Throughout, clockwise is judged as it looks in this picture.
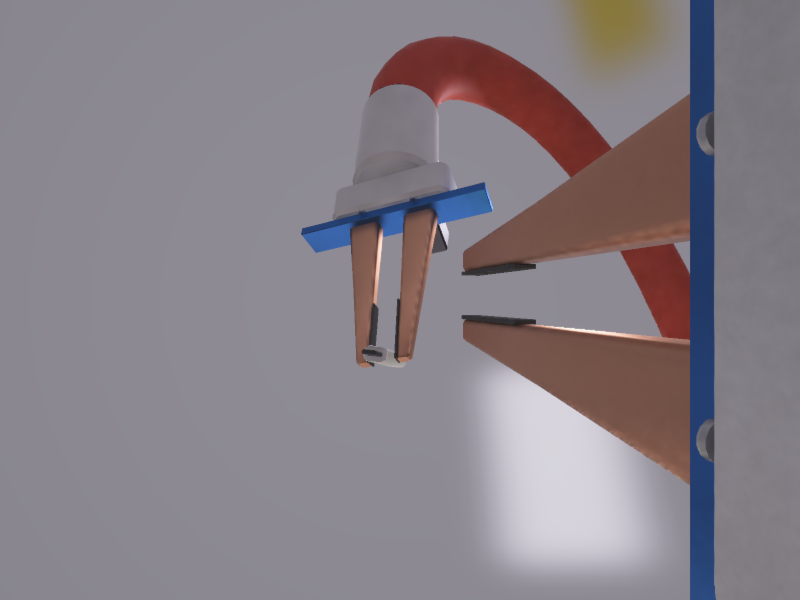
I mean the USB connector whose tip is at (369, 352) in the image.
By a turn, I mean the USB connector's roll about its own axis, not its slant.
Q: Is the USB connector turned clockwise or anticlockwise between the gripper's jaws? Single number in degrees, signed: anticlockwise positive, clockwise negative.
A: -14
